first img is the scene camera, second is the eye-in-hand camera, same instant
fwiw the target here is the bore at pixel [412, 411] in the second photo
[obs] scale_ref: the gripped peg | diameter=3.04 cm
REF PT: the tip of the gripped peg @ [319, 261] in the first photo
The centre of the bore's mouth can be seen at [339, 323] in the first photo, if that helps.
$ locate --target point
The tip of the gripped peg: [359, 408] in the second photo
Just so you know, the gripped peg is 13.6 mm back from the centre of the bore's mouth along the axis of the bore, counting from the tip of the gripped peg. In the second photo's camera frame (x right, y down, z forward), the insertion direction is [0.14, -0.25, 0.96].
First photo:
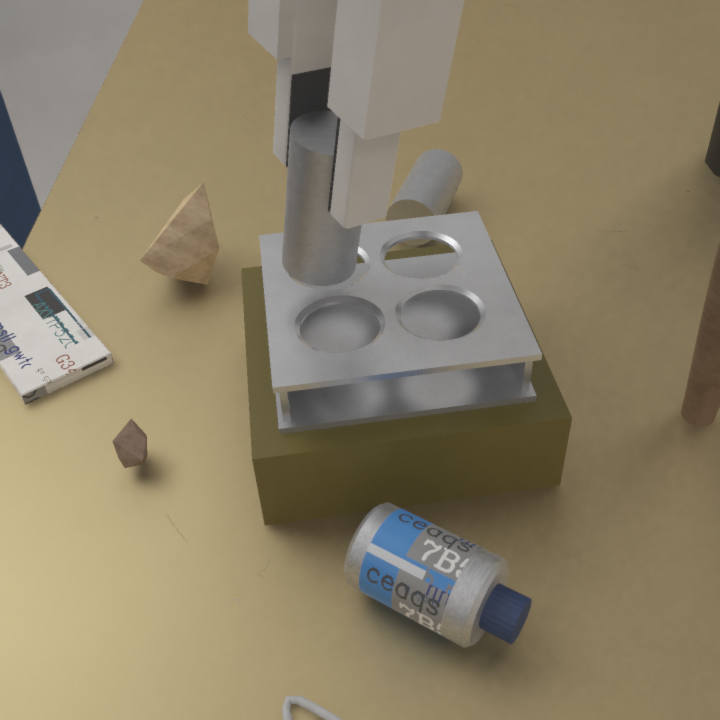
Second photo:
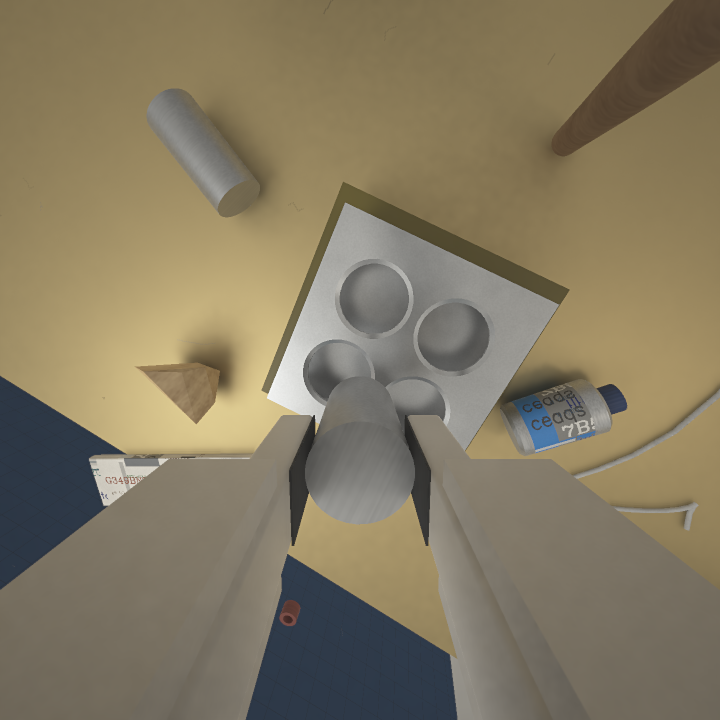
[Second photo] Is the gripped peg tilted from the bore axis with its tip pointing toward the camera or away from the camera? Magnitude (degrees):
6.5° away

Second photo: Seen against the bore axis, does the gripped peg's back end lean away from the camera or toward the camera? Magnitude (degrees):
6.5° toward

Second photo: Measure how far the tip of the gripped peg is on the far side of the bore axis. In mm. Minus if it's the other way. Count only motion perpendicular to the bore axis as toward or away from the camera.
-3.3

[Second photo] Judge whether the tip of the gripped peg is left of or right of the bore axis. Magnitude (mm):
24.9 mm left

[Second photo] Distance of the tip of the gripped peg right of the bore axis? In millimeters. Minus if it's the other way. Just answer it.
-24.9

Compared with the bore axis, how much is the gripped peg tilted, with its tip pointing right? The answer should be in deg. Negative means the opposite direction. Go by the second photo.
-7.1

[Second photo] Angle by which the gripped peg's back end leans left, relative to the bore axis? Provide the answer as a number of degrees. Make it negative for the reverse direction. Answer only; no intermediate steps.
-7.1

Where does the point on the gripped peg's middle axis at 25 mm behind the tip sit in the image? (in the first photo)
[324, 211]

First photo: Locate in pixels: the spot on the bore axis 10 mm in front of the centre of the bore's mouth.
[338, 303]

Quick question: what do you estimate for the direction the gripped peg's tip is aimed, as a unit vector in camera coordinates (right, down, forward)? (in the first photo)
[-0.11, 0.70, 0.71]

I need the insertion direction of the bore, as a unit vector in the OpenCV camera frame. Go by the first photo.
[0.04, 0.74, 0.67]

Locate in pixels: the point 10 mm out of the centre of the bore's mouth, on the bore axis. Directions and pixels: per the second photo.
[412, 420]

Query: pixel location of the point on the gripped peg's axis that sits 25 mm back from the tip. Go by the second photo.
[359, 428]

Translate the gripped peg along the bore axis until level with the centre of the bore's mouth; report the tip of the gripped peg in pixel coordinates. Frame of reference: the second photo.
[363, 397]

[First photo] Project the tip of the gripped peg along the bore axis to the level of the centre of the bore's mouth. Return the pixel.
[321, 288]

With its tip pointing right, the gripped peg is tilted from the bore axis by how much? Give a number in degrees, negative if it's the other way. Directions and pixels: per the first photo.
-8.7

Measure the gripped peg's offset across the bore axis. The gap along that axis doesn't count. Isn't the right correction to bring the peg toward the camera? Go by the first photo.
Yes
